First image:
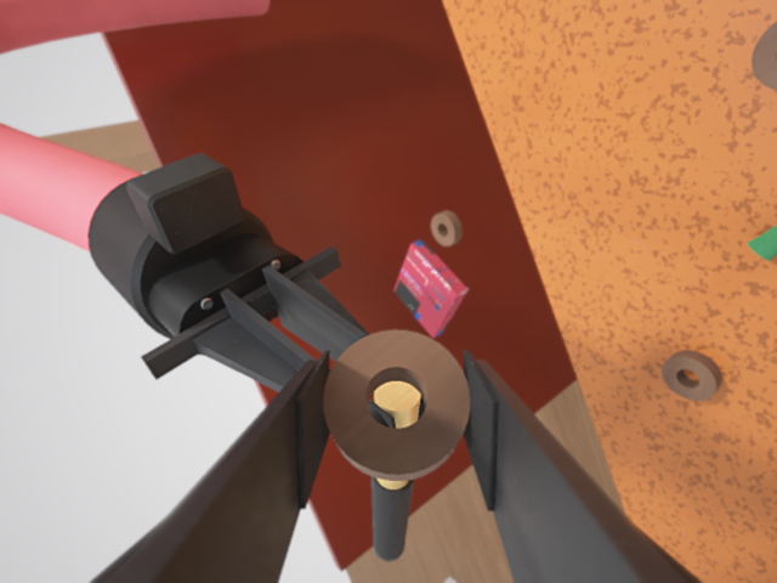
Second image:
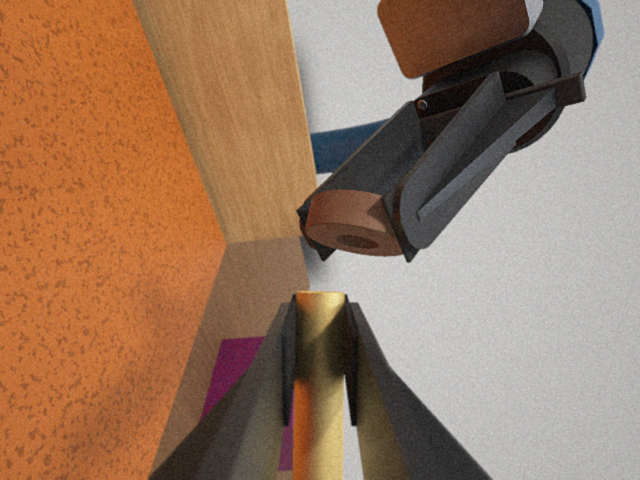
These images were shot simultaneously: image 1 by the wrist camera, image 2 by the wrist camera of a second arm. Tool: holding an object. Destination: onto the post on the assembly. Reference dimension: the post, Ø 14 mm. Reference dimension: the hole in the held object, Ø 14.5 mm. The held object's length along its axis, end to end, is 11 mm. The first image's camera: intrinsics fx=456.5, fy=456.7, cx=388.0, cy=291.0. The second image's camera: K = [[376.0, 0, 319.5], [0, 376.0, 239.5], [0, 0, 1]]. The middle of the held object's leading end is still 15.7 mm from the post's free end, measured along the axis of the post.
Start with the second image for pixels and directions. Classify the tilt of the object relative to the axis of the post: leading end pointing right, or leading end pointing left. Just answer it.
Left
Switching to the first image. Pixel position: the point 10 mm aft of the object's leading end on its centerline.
(396, 397)
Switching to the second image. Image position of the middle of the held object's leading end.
(356, 242)
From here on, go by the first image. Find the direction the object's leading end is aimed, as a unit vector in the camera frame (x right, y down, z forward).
[0.02, 0.50, 0.87]
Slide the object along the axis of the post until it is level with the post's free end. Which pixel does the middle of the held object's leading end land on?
(394, 437)
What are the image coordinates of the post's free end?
(397, 390)
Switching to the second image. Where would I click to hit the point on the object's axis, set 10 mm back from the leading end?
(361, 213)
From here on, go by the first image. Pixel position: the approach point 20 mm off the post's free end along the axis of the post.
(400, 350)
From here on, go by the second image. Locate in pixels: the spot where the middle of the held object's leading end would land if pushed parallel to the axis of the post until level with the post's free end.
(356, 291)
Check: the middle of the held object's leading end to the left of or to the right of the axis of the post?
Right
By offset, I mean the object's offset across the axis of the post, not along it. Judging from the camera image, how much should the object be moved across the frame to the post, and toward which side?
10.8 mm toward the left
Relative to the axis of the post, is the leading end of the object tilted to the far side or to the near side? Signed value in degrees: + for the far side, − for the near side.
-9
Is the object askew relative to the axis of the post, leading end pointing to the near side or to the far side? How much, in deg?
9° to the near side
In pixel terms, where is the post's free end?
(320, 292)
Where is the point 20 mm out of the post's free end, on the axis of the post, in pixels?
(321, 224)
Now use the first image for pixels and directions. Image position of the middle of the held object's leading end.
(396, 409)
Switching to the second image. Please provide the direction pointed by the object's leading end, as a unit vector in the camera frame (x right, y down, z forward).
[-0.20, 0.95, -0.24]
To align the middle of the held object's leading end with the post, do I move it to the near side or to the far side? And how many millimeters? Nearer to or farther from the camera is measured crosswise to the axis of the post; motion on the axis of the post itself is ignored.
10.4 mm to the near side
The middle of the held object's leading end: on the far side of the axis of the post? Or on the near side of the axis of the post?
Far side
